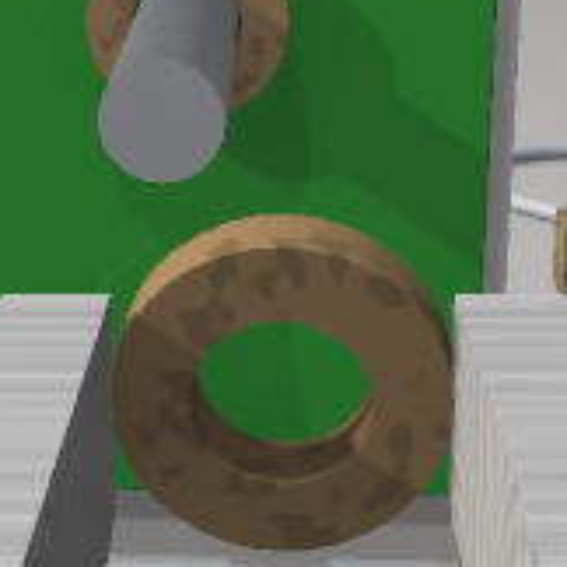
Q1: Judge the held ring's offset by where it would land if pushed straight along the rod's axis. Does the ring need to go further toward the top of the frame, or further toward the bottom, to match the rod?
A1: Further toward the top
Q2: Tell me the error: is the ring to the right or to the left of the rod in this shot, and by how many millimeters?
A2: To the right, 9.5 millimeters
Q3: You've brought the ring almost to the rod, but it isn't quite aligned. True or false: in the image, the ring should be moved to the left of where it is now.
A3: True
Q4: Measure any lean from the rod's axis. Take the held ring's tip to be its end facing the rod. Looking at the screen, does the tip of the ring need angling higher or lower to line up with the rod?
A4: Lower
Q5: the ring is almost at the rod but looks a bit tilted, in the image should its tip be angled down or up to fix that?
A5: its tip should be angled down.
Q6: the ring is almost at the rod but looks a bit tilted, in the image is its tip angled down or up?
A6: its tip is angled up.
